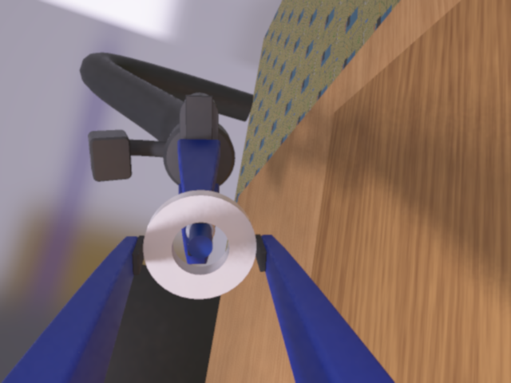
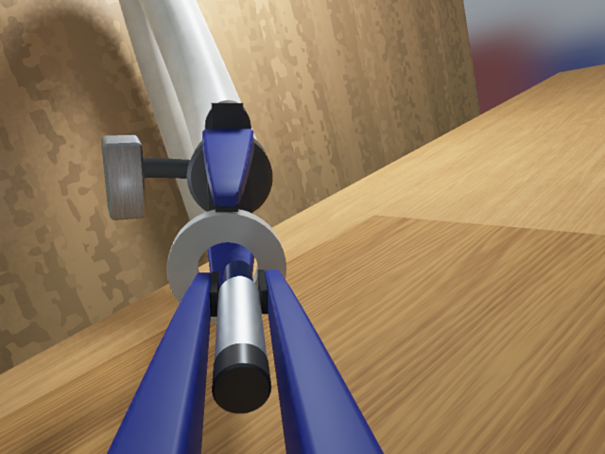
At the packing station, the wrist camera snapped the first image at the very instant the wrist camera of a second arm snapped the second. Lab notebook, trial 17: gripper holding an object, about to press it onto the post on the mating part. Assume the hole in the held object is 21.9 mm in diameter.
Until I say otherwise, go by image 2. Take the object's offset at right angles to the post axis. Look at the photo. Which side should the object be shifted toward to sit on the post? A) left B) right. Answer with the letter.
B
